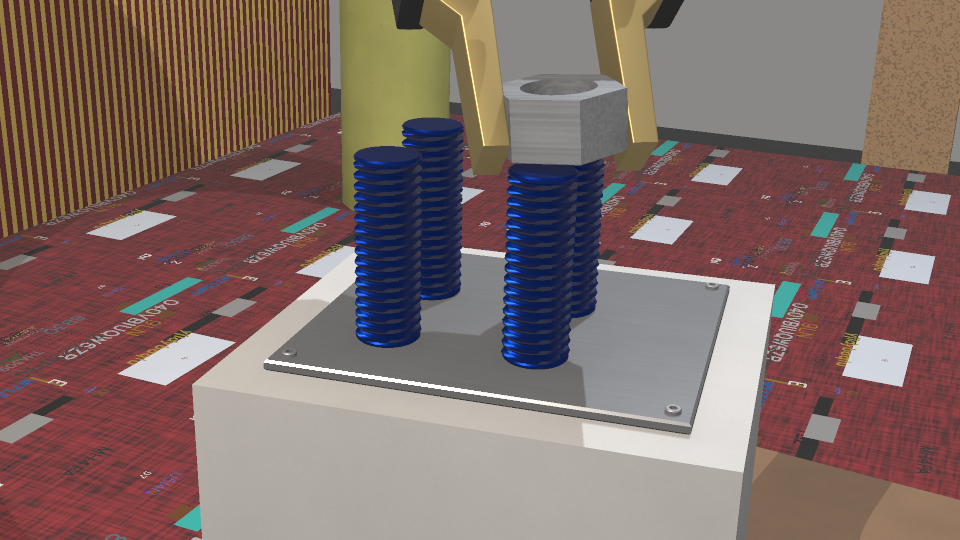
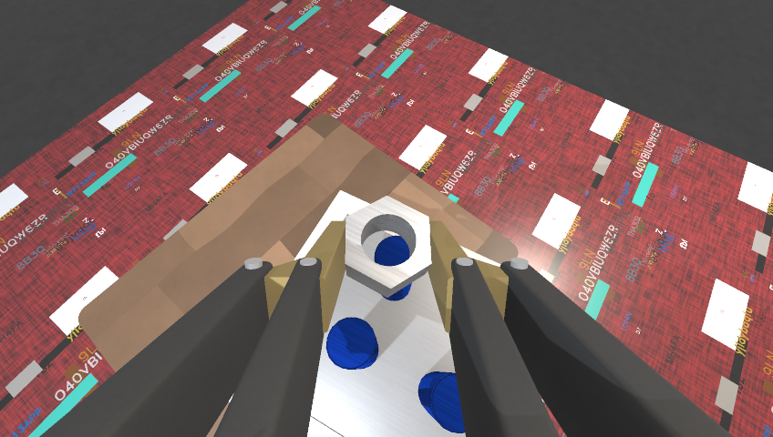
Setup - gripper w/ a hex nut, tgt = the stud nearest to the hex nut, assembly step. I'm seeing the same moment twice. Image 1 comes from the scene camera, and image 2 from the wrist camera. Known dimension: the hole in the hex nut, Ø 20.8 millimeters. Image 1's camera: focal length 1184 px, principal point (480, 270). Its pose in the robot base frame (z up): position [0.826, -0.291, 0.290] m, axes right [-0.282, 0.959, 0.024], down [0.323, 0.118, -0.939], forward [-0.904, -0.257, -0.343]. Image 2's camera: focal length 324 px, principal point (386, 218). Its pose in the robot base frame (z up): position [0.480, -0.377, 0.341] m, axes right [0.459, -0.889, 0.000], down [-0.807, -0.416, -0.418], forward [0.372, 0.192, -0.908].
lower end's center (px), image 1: (560, 148)
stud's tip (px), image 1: (543, 169)
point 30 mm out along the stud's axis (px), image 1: (548, 58)
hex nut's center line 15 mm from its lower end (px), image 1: (558, 94)
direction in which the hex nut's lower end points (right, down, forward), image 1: [0.05, 0.93, 0.35]
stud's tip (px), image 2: (396, 255)
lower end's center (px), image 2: (385, 253)
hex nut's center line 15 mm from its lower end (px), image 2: (388, 241)
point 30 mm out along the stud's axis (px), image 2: (398, 228)
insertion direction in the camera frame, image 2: [0.00, 0.42, 0.91]
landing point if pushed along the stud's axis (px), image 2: (385, 257)
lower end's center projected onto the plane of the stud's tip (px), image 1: (559, 167)
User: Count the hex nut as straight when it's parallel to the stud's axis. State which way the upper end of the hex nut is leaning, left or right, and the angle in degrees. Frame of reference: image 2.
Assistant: Right, 4 degrees
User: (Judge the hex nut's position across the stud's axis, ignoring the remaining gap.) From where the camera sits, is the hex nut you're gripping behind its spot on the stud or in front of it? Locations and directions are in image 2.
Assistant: In front
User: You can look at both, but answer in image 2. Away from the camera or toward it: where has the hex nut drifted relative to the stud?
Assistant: Toward it
